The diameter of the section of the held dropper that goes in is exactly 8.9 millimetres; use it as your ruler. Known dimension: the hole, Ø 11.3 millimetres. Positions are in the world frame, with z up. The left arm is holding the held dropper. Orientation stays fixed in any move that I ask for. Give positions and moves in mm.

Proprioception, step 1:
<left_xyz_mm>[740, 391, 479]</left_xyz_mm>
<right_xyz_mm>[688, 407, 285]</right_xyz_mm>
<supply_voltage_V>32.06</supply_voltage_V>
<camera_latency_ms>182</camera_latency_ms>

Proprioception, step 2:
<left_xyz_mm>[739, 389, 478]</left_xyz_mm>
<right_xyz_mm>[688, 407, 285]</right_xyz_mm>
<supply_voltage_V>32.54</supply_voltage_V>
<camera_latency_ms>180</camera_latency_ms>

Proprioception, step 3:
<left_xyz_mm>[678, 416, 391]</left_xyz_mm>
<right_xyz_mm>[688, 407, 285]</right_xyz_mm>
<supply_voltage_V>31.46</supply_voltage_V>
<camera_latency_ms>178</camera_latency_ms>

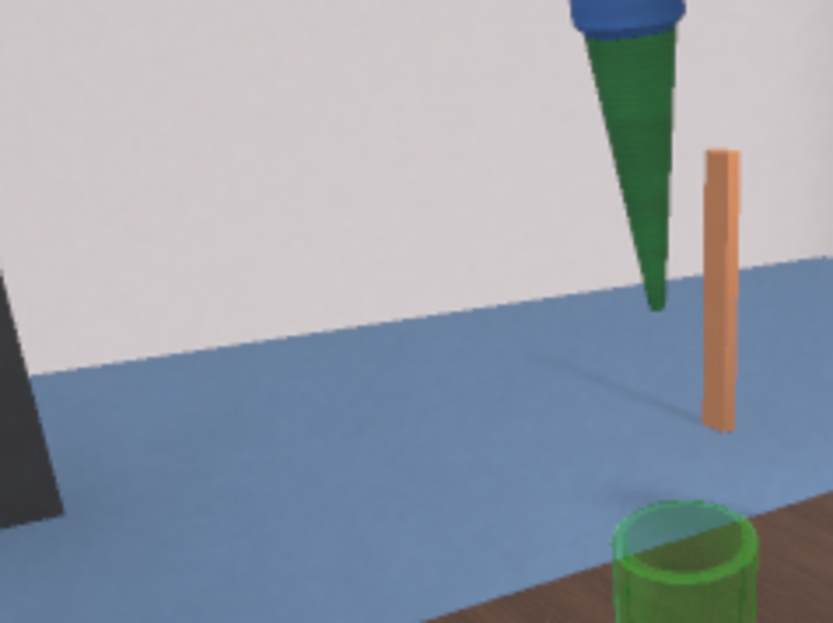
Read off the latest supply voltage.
31.46 V

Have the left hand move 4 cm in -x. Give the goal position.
[638, 416, 391]
